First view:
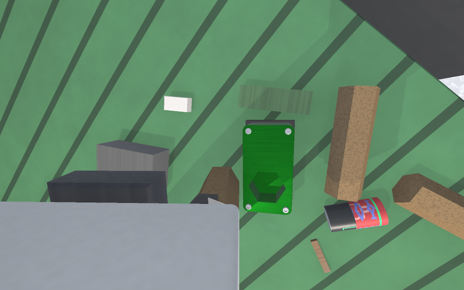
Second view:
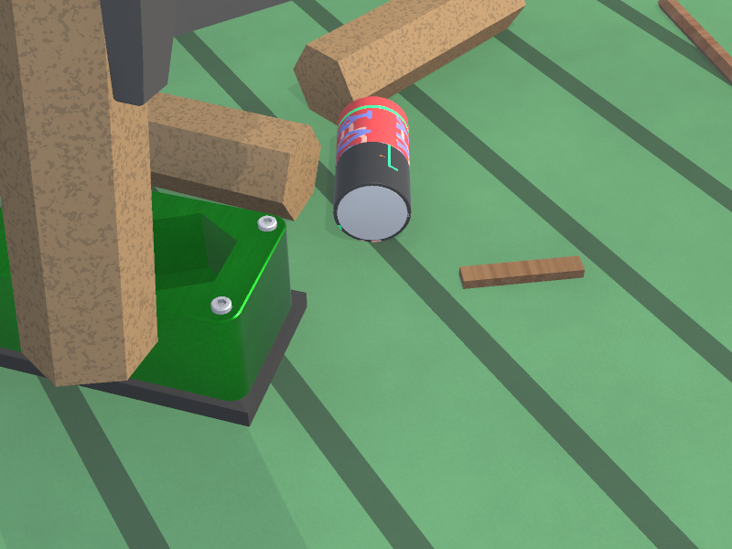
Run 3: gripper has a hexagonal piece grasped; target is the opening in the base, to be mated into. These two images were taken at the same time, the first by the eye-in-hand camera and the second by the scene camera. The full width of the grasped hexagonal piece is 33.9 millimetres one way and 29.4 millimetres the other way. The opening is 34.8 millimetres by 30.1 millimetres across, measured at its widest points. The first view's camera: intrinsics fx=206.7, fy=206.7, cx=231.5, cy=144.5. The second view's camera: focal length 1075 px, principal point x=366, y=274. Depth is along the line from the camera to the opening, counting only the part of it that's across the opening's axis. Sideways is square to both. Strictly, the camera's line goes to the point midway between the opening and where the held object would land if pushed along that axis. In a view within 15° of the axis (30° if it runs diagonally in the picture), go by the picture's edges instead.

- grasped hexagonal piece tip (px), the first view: x=221, y=181
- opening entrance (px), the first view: x=266, y=187
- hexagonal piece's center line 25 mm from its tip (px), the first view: x=219, y=192
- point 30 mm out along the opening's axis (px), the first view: x=264, y=201
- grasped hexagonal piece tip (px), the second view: x=90, y=346
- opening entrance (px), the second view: x=176, y=250
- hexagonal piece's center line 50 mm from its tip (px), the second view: x=75, y=175
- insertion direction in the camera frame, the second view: [0.00, 0.73, 0.69]
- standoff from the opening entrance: 3.2 mm
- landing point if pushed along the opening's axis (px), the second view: x=92, y=355
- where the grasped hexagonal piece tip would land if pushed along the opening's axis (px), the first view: x=222, y=180
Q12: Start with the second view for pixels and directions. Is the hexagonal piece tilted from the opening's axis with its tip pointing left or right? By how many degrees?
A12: left, 7°
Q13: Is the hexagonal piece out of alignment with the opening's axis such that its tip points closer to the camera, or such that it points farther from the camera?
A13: closer
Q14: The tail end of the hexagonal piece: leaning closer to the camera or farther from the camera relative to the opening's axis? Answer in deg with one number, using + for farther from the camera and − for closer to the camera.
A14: +8
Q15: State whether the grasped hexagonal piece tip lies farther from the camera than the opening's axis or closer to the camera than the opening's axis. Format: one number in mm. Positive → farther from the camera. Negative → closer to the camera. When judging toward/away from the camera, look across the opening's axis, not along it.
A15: -33.4
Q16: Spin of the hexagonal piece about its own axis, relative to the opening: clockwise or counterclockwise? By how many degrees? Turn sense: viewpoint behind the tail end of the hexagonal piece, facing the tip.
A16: clockwise, 1°
